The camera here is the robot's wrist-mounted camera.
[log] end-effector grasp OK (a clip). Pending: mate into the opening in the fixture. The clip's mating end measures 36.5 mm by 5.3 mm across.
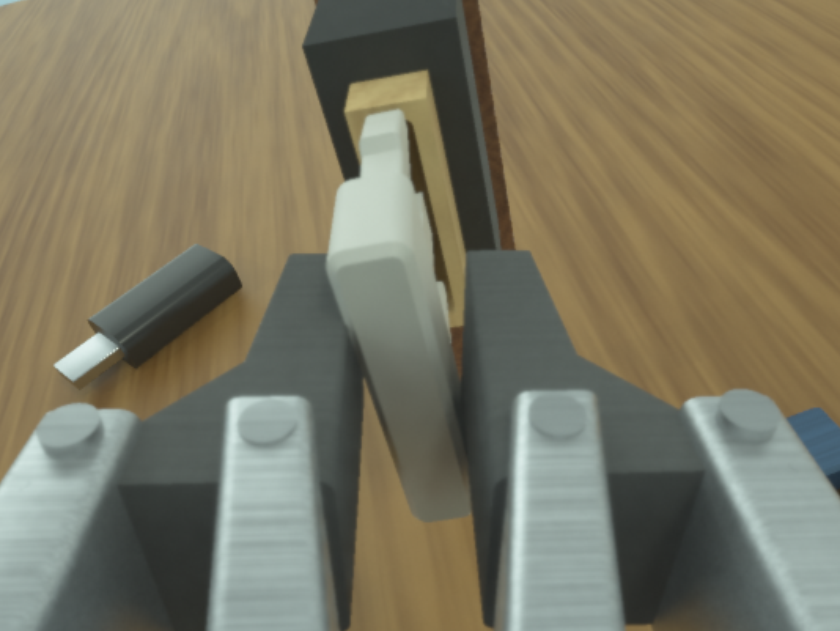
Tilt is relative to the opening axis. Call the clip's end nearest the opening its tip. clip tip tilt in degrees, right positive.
-2
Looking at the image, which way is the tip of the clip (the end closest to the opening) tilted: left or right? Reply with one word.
left
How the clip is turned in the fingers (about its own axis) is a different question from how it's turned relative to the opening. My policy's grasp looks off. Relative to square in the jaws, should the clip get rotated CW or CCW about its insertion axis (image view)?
CW
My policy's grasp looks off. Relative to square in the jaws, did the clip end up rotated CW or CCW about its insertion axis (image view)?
CCW
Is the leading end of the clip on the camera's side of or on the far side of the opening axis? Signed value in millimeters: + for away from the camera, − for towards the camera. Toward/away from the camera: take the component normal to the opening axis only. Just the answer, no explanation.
-4.6
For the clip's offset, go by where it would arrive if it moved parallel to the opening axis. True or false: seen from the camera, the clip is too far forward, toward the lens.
True
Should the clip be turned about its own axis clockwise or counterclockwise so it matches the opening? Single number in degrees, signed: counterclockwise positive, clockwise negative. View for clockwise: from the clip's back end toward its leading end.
0
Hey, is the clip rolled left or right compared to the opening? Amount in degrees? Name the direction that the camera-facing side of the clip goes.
0°
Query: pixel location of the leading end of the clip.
(409, 215)
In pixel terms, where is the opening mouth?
(416, 230)
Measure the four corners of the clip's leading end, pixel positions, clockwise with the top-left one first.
(364, 116), (402, 108), (447, 298), (415, 304)
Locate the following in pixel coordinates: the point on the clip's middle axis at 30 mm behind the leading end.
(411, 348)
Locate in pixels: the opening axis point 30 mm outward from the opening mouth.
(410, 372)
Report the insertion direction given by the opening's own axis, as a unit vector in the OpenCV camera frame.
[0.02, -0.66, 0.75]
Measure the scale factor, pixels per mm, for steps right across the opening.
6.4
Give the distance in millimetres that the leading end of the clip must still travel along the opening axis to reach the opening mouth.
2.8 mm
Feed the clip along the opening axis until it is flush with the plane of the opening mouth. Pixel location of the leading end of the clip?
(410, 204)
